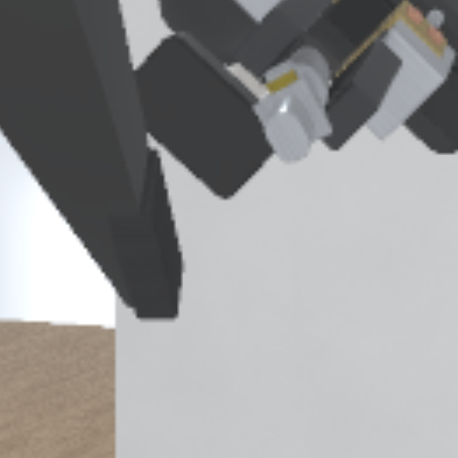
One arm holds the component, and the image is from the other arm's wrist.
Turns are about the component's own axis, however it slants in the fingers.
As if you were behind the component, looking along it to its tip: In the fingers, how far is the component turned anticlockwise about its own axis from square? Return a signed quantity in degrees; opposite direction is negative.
18
